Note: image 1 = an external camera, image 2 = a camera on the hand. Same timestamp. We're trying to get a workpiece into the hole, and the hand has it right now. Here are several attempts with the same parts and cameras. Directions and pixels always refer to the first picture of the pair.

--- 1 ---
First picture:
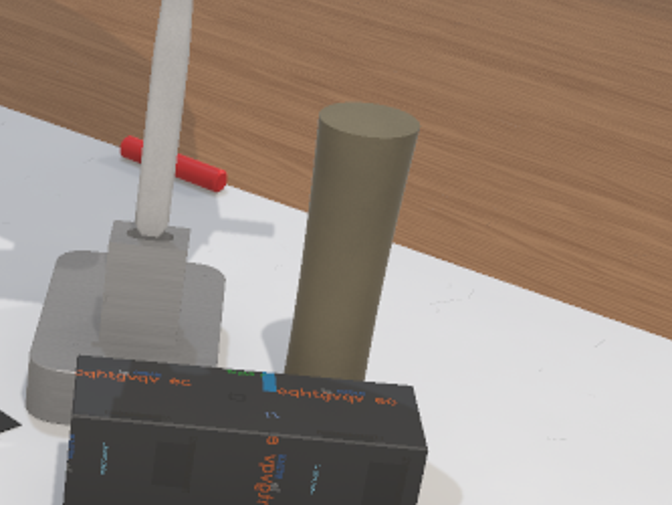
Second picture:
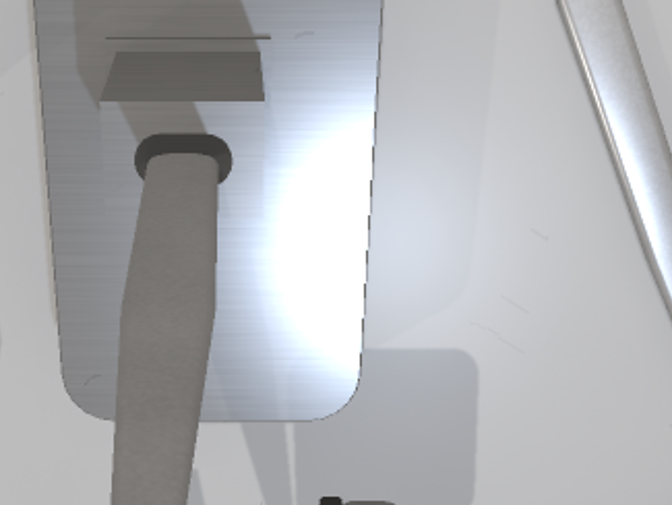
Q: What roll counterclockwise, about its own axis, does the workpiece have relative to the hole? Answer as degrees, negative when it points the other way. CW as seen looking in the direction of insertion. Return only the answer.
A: 0.0

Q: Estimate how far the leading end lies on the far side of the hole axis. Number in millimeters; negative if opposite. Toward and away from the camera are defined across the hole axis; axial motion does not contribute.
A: 0

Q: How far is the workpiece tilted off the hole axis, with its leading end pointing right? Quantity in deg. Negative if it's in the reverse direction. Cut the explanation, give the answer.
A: 0.0
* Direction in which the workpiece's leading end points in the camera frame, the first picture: [-0.04, 0.86, 0.51]

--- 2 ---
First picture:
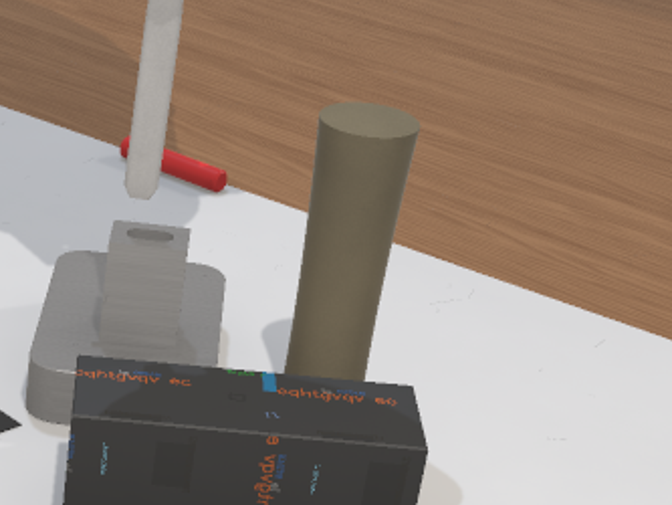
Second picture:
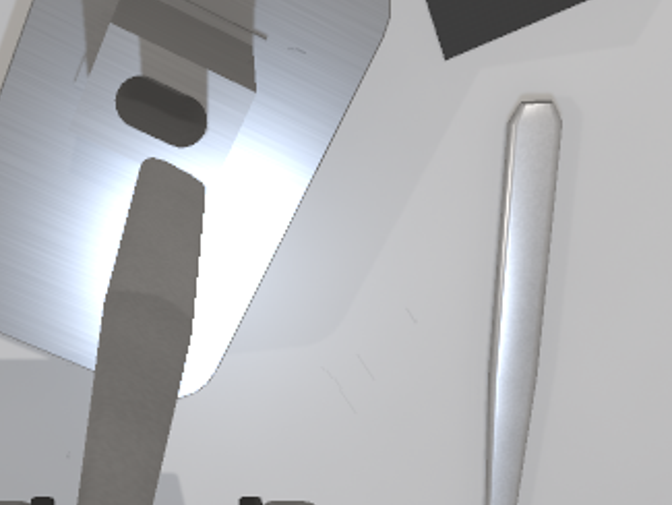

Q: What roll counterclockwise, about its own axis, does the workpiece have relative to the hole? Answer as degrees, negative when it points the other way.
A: -2.6

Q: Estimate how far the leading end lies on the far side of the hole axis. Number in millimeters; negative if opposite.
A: 6

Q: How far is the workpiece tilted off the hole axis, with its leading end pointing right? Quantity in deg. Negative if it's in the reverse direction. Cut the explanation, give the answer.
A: -1.2
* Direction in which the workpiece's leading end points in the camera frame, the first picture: [-0.06, 0.85, 0.52]

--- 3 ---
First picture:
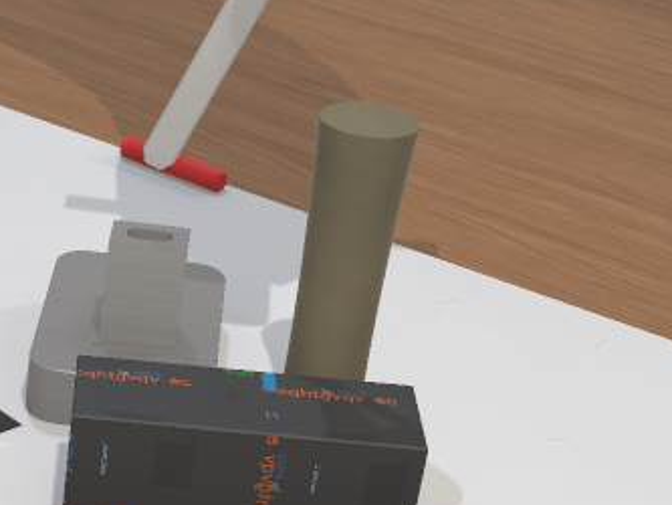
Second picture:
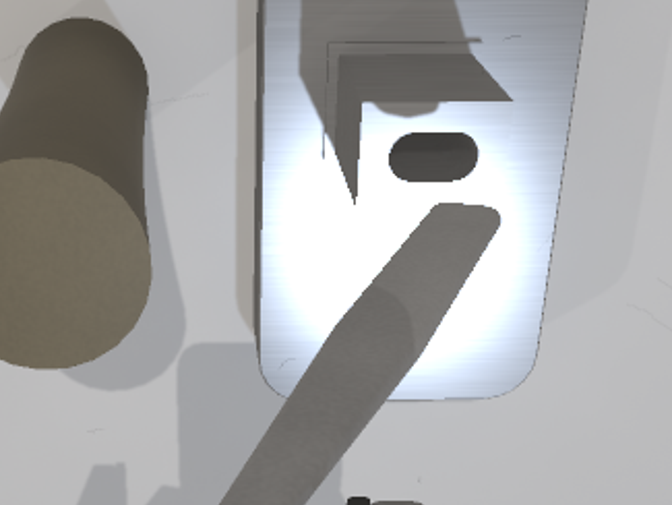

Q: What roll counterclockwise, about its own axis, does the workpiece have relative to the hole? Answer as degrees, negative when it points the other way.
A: 0.0

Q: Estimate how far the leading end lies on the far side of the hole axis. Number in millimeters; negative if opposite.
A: 2

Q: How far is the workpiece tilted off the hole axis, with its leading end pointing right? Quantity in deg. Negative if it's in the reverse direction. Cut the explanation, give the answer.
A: -21.4
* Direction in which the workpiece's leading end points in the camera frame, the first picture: [-0.39, 0.72, 0.58]

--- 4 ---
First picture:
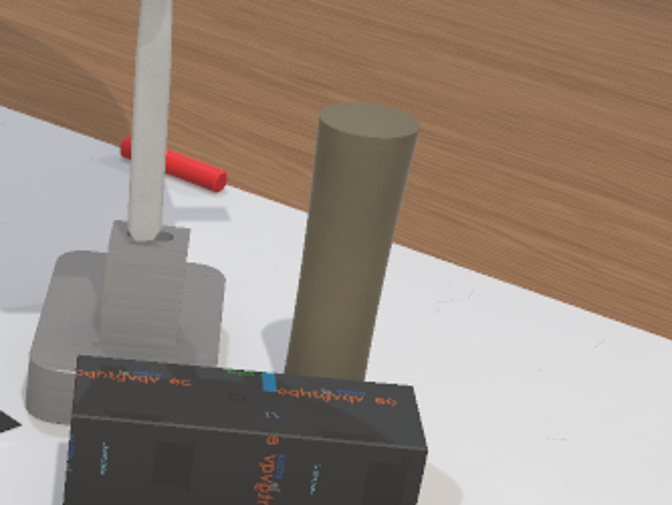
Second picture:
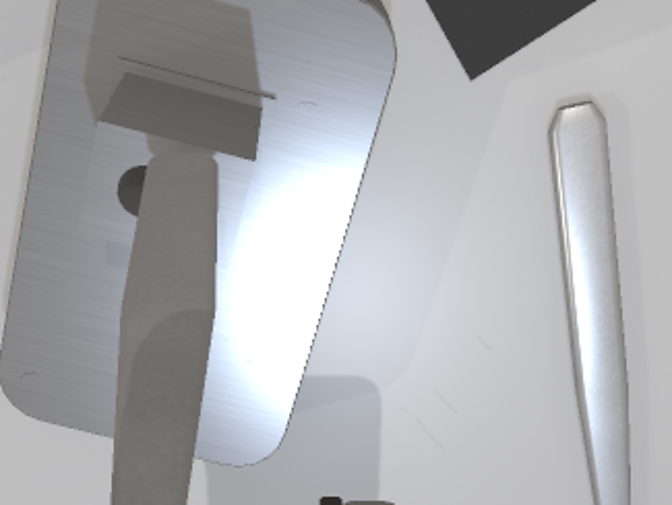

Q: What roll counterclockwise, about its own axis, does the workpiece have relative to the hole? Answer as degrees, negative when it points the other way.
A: 13.7

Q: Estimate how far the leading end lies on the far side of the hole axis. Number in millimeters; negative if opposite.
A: -7

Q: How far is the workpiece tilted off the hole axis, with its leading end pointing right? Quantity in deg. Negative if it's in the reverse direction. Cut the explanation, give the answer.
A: 3.2
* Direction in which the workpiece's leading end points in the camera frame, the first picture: [0.01, 0.86, 0.50]
